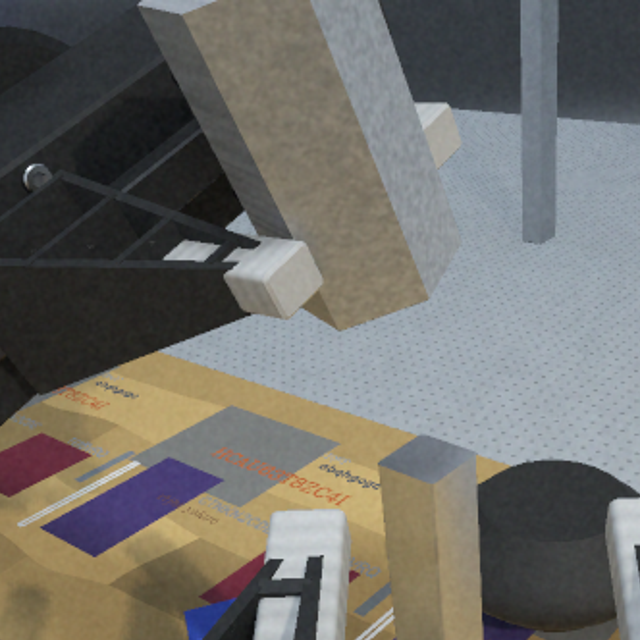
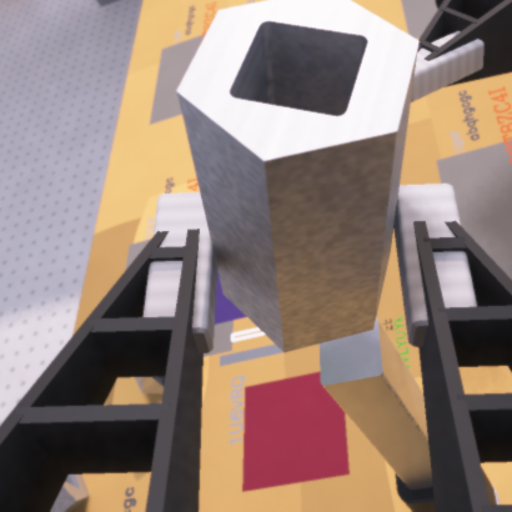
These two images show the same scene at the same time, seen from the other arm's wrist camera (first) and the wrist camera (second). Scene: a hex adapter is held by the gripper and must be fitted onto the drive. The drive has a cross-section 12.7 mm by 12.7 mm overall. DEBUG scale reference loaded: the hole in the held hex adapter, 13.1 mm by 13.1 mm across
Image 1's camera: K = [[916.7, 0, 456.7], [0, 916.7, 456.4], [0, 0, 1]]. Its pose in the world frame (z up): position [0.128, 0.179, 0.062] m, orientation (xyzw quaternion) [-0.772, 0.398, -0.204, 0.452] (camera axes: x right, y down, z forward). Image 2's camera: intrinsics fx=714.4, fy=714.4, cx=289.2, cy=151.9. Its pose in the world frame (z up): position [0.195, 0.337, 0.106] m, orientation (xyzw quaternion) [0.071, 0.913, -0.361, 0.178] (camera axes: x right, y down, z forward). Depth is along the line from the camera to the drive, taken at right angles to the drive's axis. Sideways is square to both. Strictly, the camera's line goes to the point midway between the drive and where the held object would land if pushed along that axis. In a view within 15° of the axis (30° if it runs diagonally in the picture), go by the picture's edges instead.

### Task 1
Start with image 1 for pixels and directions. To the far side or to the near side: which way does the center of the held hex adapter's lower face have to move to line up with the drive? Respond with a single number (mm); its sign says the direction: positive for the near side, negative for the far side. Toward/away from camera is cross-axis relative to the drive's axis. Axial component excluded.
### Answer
0
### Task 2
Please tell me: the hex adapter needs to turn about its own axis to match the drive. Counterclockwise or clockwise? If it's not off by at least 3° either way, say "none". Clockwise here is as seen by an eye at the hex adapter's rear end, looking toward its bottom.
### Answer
Counterclockwise
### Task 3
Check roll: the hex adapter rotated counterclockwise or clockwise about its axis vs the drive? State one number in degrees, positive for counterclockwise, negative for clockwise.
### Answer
-17
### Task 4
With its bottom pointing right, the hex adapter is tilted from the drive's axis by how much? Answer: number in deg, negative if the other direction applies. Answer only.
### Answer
+16
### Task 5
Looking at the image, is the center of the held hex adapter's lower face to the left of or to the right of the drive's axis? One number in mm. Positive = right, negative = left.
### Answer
-6
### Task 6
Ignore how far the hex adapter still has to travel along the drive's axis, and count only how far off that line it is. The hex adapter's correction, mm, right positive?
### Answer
6 mm
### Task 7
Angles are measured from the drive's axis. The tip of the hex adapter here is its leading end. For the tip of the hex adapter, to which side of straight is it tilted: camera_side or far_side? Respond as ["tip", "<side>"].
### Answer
["tip", "far_side"]
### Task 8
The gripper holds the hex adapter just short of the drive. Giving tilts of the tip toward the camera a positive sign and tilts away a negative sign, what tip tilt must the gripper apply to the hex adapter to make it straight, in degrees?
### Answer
+13°
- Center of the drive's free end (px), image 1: [427, 458]
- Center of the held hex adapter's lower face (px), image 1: [377, 273]
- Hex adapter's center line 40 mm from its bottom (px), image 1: [264, 14]
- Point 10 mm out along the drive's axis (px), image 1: [423, 407]
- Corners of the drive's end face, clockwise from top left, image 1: [375, 463], [421, 433], [477, 452], [433, 485]
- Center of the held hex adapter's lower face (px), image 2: [308, 274]
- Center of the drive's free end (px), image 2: [349, 350]
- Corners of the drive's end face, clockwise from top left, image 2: [318, 327], [377, 315], [383, 374], [320, 386]
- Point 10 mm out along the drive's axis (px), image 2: [332, 326]
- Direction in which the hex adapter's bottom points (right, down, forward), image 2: [0.04, 0.63, 0.77]
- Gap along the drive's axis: 34 mm
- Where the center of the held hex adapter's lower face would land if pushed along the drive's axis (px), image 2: [370, 364]
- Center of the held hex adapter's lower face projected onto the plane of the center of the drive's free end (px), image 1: [395, 462]
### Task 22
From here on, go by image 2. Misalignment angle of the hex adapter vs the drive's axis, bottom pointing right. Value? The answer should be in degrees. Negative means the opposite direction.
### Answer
-16
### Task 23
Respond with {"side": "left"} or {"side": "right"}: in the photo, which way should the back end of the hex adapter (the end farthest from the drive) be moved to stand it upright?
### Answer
{"side": "left"}
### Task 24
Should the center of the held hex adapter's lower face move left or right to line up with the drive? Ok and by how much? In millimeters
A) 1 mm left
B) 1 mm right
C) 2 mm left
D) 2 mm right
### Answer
C
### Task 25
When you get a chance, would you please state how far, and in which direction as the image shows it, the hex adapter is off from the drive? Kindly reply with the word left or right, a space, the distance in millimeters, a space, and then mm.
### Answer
right 2 mm
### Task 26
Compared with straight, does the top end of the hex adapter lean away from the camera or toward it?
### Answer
toward
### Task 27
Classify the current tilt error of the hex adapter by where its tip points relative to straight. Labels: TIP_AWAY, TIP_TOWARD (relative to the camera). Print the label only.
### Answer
TIP_AWAY
